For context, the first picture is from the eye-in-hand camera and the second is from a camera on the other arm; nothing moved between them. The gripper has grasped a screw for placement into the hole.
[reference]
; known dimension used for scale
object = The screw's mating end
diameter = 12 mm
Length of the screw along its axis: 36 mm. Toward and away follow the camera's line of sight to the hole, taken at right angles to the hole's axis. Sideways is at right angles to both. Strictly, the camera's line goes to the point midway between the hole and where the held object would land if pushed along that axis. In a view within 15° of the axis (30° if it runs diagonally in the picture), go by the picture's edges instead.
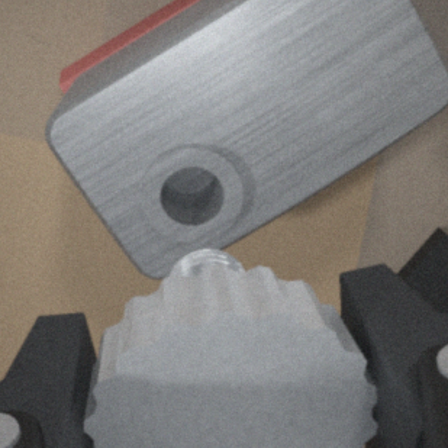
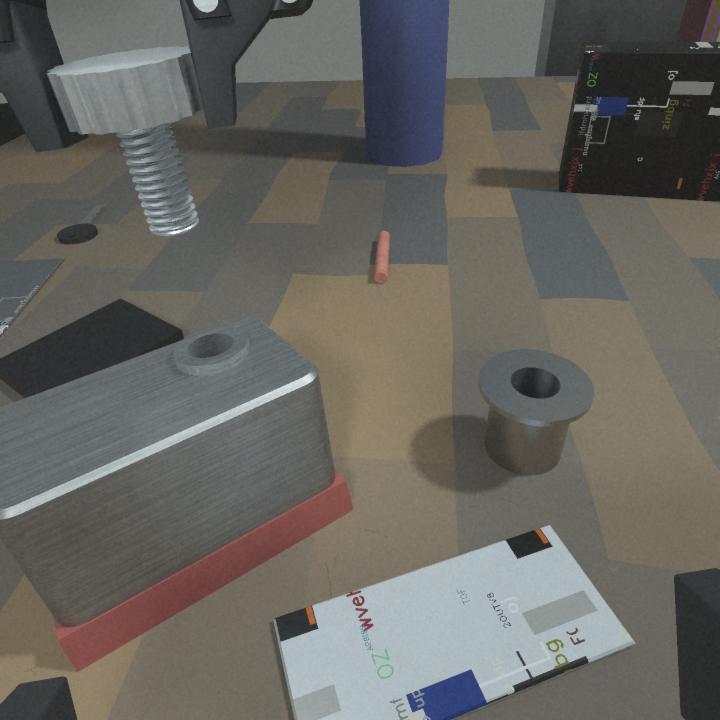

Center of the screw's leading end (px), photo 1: [207, 283]
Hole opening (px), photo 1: [192, 196]
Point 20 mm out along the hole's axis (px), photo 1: [198, 241]
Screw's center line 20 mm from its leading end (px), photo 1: [220, 354]
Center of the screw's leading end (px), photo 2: [175, 226]
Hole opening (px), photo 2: [210, 345]
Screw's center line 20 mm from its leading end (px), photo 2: [147, 140]
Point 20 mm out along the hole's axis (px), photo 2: [191, 277]
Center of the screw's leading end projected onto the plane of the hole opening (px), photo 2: [209, 343]
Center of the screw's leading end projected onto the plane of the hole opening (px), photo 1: [195, 201]

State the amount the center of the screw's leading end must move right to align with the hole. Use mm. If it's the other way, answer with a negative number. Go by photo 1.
0

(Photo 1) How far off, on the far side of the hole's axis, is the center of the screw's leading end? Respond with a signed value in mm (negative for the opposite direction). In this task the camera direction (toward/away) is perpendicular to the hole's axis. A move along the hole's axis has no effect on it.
1

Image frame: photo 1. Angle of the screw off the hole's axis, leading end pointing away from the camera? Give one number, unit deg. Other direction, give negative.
4

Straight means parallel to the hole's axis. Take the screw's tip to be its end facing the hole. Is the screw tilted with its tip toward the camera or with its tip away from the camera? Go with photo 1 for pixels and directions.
It's tilted 4° with its tip away from the camera.
